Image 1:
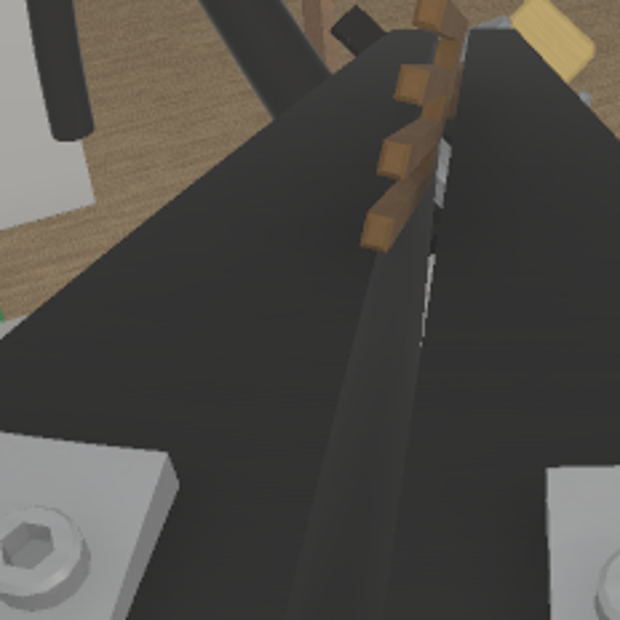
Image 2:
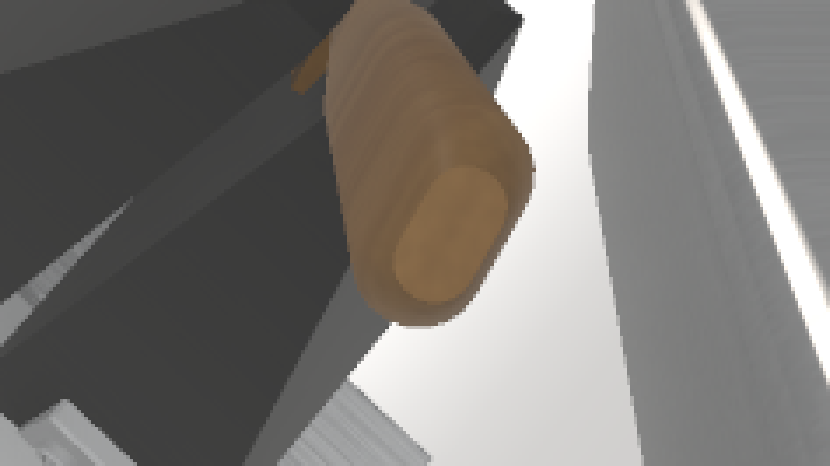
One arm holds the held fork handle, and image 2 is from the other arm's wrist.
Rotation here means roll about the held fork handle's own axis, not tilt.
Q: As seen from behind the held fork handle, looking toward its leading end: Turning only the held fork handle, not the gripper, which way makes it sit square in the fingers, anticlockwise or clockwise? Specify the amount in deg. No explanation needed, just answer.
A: 14.0 degrees anticlockwise
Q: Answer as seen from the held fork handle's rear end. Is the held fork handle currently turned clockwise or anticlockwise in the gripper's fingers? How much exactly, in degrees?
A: 14.0 degrees clockwise
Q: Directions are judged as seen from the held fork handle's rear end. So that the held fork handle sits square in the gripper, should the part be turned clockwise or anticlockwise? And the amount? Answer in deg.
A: 14.0 degrees anticlockwise
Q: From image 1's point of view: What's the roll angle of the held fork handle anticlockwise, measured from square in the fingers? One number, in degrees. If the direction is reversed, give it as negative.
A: -14.0
